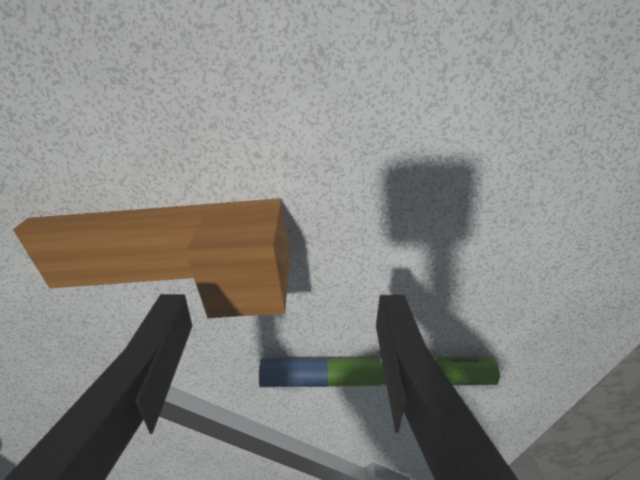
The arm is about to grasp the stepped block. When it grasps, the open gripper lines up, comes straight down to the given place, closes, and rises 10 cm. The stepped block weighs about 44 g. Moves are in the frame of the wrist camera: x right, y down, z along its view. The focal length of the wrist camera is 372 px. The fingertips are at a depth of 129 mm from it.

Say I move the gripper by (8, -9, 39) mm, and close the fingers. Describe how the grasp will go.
A finger hits the stepped block on the way in.

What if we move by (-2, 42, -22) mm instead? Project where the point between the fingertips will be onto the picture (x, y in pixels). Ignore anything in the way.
(269, 469)

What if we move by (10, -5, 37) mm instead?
(315, 283)

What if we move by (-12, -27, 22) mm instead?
(258, 233)

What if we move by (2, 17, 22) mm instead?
(293, 341)

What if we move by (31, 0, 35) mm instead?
(361, 295)

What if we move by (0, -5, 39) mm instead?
(292, 283)

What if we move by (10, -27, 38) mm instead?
(315, 234)

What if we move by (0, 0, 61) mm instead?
(295, 287)
